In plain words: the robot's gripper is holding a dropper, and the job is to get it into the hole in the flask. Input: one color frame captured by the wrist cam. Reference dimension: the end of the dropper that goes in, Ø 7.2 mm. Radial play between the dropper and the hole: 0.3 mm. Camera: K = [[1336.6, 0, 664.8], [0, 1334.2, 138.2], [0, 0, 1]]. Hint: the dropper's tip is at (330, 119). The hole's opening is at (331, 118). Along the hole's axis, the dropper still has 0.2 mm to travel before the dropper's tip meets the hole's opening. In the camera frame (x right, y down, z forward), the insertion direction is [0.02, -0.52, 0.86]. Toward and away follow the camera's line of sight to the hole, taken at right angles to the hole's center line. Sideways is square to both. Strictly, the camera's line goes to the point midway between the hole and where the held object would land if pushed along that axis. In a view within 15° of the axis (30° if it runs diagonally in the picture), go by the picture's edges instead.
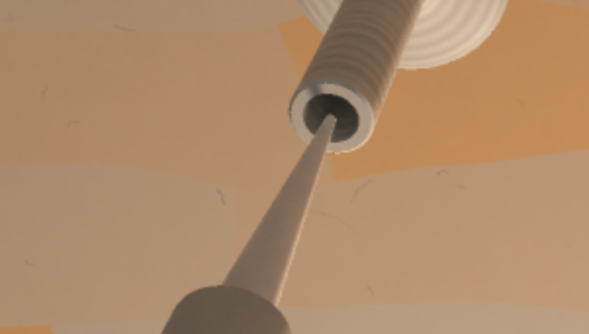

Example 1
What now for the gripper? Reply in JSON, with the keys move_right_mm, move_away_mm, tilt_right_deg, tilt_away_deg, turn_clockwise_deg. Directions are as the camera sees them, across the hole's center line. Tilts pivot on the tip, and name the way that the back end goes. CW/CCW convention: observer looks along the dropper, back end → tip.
{"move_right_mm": 0.0, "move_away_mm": 0.0, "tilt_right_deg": 0, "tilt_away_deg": 0, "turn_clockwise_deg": 0}

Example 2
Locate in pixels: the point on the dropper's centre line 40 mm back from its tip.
(246, 301)

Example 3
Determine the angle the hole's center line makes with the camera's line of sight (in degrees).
34 degrees

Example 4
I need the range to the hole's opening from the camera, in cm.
18.8 cm

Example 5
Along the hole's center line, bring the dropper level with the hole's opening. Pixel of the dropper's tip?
(331, 118)
